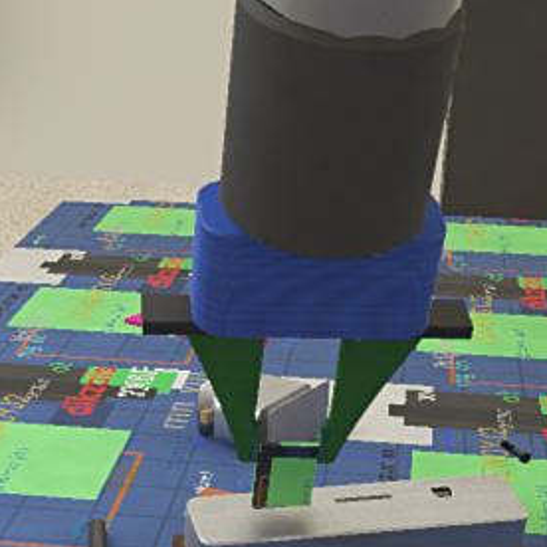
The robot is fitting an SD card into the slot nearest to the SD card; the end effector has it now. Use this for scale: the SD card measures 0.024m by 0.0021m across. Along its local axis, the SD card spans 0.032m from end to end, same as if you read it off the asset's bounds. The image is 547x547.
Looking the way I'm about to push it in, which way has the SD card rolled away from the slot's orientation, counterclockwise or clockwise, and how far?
Clockwise, 8.7°.

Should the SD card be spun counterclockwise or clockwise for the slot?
Counterclockwise

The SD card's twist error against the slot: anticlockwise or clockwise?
The twist error is clockwise.

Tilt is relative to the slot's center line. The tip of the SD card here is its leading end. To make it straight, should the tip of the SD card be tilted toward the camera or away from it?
The tip should be tilted 8.0° toward the camera.

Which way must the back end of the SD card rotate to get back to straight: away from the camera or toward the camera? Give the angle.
Away from the camera, 8.0°

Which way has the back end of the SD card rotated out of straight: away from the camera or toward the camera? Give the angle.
Toward the camera, 8.0°

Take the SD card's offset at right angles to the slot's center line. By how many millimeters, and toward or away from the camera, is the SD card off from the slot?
5.0 mm toward the camera.
